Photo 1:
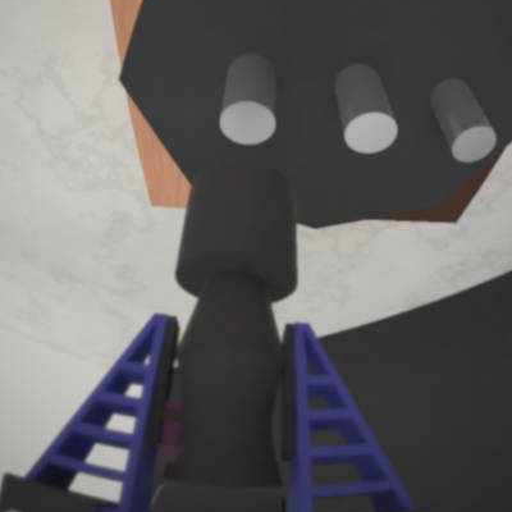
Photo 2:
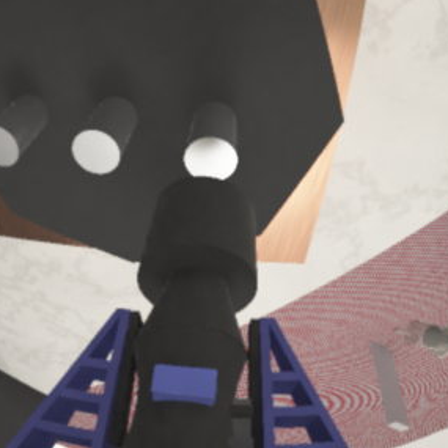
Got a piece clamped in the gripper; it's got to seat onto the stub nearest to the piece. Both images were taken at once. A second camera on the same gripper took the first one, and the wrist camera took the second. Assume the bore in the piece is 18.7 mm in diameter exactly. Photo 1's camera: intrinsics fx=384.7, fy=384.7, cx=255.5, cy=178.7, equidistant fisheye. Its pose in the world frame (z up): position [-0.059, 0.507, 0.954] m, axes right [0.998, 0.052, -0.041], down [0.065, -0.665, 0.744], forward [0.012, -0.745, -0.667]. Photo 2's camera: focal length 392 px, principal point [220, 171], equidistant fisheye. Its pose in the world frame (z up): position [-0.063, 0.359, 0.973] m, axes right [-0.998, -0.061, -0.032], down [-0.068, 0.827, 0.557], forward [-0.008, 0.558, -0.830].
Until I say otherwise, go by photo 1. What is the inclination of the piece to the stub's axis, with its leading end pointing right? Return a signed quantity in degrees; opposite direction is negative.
0

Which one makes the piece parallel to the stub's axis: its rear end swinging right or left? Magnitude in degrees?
0 degrees

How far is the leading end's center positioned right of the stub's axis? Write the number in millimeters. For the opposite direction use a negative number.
0.3
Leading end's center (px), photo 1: [242, 197]
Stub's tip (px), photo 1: [247, 123]
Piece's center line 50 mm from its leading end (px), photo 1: [228, 396]
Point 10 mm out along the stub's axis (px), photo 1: [245, 145]
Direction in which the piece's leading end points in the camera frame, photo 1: [0.04, -0.75, 0.66]
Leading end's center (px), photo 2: [203, 216]
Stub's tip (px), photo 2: [210, 160]
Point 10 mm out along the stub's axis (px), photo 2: [208, 177]
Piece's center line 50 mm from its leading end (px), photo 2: [186, 388]
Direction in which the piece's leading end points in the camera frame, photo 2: [0.03, -0.55, 0.83]
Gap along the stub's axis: 29.3 mm
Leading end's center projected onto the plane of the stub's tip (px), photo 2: [209, 159]
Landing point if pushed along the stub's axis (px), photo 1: [248, 124]

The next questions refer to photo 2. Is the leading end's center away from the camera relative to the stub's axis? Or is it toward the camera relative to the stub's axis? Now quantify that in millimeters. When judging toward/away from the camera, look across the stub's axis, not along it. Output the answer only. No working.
Toward, 0.3 mm

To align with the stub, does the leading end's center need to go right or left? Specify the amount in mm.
Right, 0.3 mm

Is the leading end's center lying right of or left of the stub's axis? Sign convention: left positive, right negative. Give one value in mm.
0.3
